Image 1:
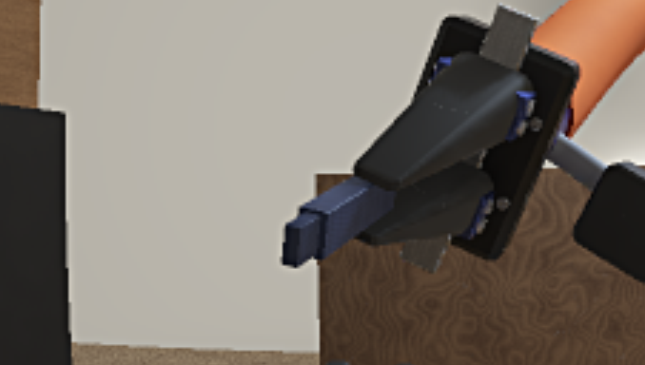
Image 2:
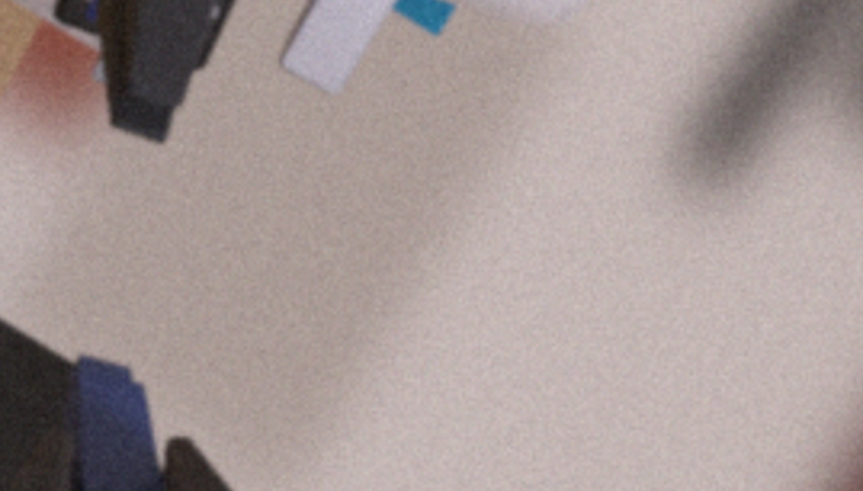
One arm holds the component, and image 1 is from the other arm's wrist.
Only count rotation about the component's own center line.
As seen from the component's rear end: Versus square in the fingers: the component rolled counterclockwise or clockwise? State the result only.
clockwise
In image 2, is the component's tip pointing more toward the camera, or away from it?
away
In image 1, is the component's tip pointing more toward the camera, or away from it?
toward
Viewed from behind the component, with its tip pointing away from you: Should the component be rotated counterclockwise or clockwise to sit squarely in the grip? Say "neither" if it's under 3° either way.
counterclockwise
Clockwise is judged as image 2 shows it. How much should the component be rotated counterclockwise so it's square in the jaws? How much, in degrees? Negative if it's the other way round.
13
